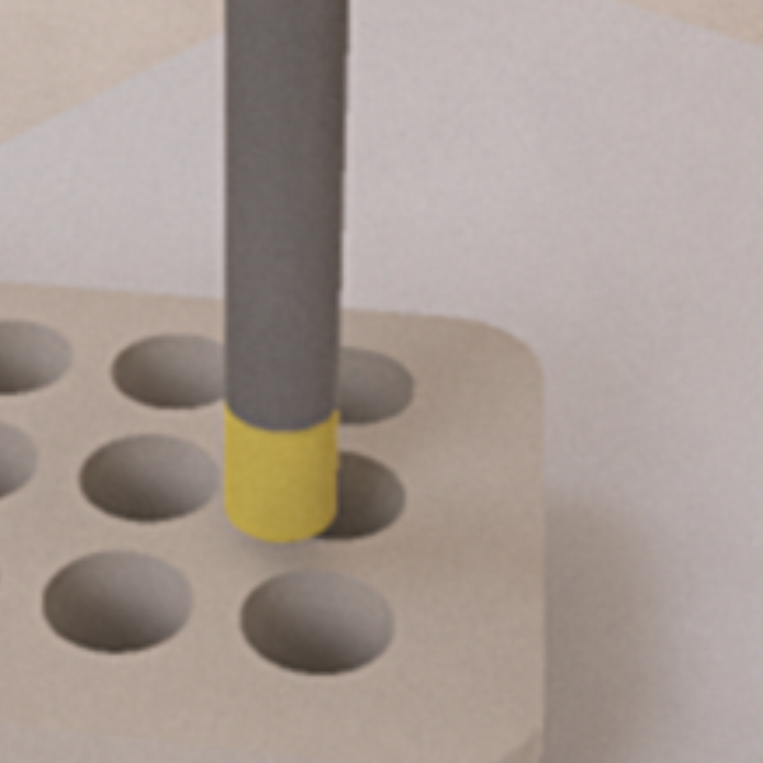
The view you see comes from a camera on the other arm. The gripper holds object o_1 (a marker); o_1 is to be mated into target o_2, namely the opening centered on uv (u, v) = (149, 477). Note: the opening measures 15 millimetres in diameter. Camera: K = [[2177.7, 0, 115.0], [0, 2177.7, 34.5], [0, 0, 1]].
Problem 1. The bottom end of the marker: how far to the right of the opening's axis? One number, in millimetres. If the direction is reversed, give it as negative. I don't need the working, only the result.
13.5

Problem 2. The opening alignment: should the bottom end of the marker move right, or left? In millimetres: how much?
Left, 13.5 mm

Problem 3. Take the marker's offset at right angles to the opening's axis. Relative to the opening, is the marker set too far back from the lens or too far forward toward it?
Too far forward toward the lens, 7.7 mm.

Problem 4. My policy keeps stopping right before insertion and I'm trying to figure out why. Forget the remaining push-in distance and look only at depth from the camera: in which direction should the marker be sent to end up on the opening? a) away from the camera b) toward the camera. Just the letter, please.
a

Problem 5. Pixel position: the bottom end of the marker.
(279, 513)

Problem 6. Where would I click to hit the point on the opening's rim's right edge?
(220, 477)

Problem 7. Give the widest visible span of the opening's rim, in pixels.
142 px

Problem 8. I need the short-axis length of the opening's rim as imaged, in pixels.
88 px

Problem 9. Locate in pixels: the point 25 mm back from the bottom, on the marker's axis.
(282, 307)

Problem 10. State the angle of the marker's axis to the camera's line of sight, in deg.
51°

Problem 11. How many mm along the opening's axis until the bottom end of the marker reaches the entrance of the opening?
1.5 mm

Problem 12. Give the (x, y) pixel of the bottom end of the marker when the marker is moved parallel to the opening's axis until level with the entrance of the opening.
(279, 525)
